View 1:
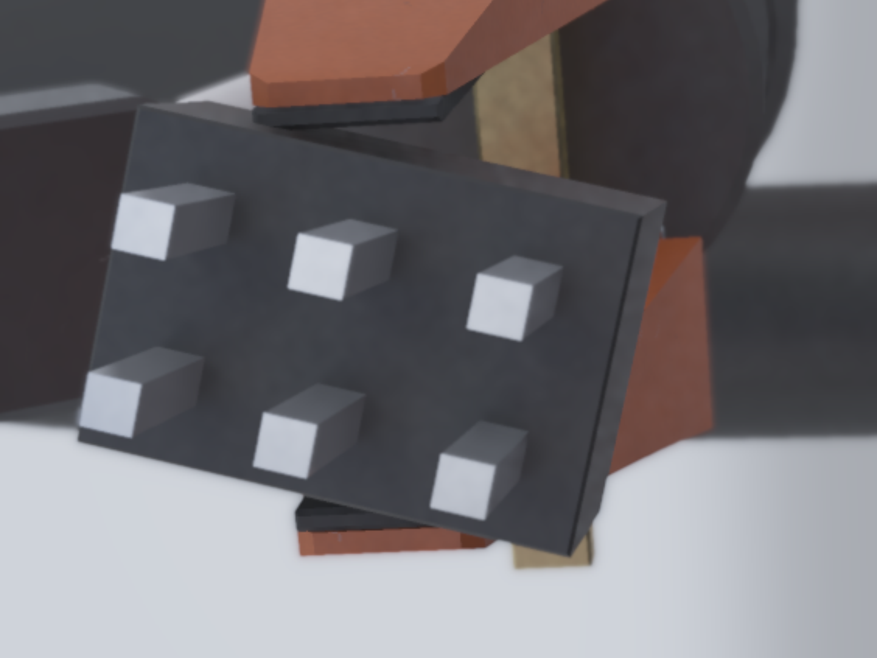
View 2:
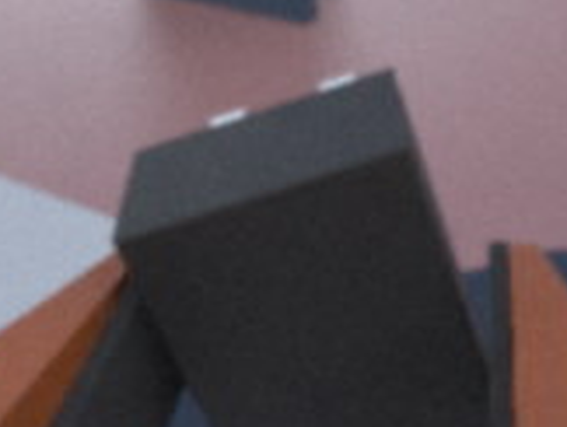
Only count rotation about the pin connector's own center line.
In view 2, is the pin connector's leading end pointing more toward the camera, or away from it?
Away

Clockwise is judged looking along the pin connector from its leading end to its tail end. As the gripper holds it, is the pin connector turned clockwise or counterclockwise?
Clockwise

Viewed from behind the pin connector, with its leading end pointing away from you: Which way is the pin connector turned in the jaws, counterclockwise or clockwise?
Counterclockwise

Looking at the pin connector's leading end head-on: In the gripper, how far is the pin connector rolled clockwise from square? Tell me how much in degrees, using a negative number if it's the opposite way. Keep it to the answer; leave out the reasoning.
15
